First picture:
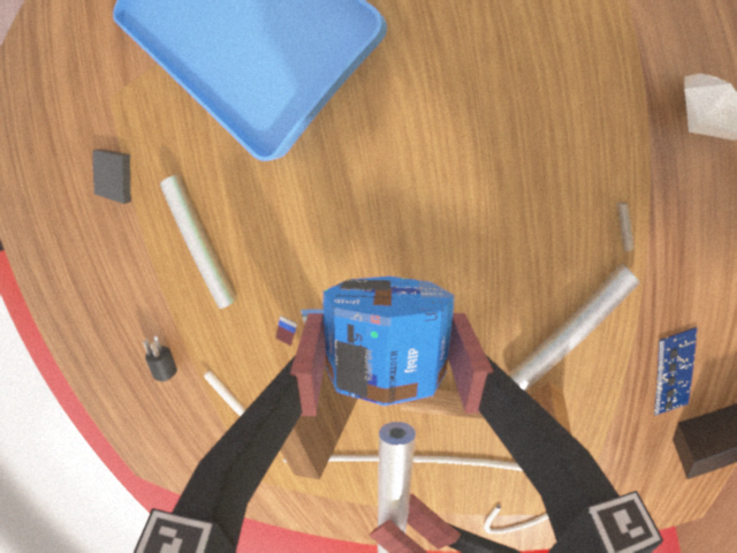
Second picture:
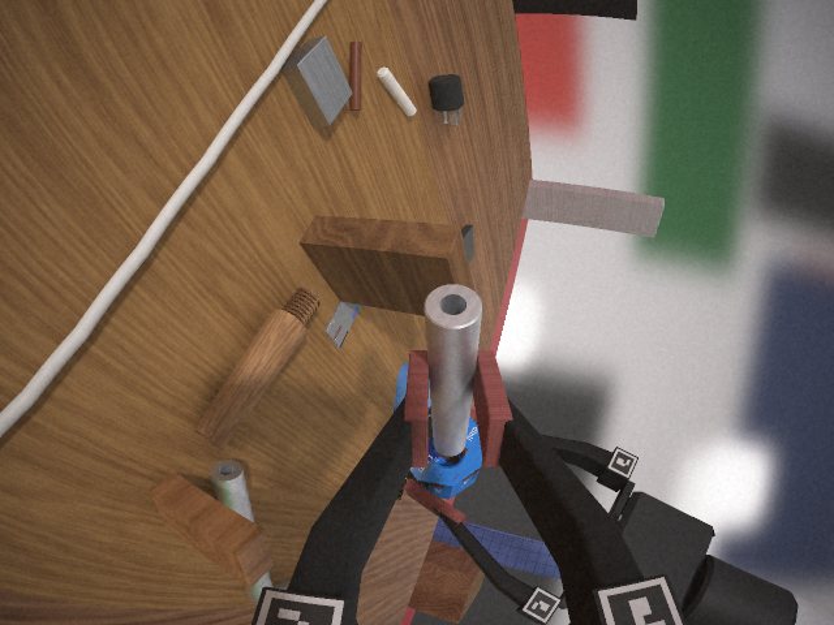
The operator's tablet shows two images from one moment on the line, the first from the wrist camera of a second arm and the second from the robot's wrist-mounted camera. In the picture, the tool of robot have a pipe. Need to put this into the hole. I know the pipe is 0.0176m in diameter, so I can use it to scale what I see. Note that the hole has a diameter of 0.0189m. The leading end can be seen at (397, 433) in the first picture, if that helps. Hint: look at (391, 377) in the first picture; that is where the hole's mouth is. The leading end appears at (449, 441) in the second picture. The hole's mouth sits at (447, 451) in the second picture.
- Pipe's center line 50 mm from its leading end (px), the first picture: (393, 496)
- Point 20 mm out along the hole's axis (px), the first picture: (389, 412)
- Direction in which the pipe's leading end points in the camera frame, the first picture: [-0.01, -0.95, -0.31]
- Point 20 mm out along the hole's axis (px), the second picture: (448, 440)
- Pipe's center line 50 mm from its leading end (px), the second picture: (451, 399)
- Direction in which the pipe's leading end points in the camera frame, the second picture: [0.06, 0.62, 0.78]
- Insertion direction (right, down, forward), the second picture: [0.02, 0.62, 0.79]
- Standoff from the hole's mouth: 30.3 mm
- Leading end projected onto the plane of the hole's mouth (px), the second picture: (447, 458)
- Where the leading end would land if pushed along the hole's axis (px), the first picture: (400, 380)
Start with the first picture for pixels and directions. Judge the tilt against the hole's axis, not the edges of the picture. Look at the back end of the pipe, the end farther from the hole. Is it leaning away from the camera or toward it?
Away
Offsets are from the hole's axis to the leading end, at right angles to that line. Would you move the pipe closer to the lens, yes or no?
No
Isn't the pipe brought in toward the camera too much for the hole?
Yes
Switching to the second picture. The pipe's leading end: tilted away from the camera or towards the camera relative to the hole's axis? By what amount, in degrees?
0°
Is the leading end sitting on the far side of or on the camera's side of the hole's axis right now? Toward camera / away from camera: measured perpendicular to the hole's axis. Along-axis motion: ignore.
Camera's side
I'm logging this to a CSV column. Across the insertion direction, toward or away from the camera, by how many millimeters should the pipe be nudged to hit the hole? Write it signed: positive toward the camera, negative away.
-4.7
